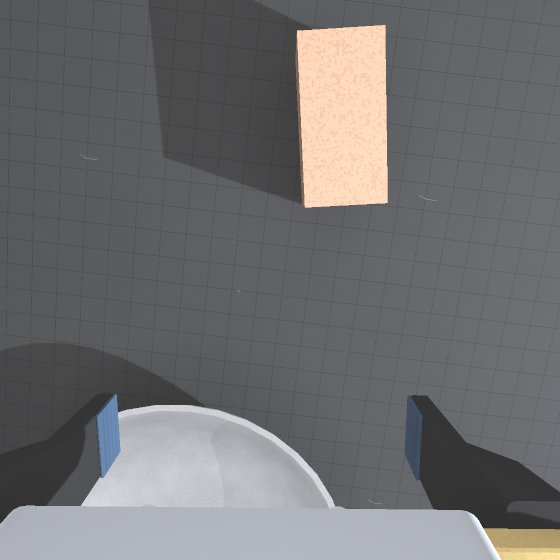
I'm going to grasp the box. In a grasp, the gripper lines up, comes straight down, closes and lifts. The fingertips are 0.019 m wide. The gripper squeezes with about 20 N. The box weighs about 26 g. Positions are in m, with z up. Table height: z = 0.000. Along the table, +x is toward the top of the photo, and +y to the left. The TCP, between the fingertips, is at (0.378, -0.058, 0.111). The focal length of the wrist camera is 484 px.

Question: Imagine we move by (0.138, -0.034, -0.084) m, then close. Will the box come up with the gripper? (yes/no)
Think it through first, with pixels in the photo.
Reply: Open fingertips: (246, 27) and (454, 25)
Their height above the table: 0.026 m
Way in: clear.
The fingers overlap it by 0.016 m from their tips.
Width at the pads: 0.034 m
Once gripped, the pads press on it head-on.
Weight: about 26 g
Center of mass: (338, 126), 0.034 m horizontally from the middle of where it's gripped
The pads can hold that.
Answer: yes
